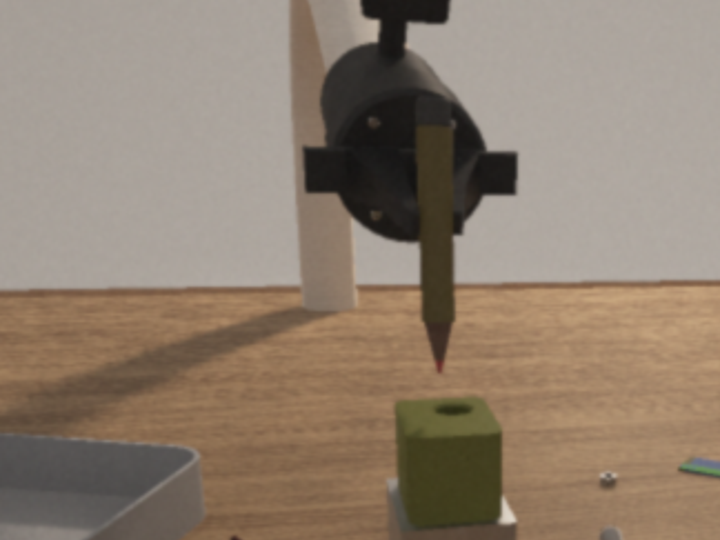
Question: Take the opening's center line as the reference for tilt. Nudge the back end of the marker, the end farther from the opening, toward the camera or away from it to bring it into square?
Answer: Toward the camera

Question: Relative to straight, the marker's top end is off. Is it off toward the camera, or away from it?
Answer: away

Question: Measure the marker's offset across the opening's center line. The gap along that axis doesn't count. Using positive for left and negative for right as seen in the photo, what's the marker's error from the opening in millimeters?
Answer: +5 mm

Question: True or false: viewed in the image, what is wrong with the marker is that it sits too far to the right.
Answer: False

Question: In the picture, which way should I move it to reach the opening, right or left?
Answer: right
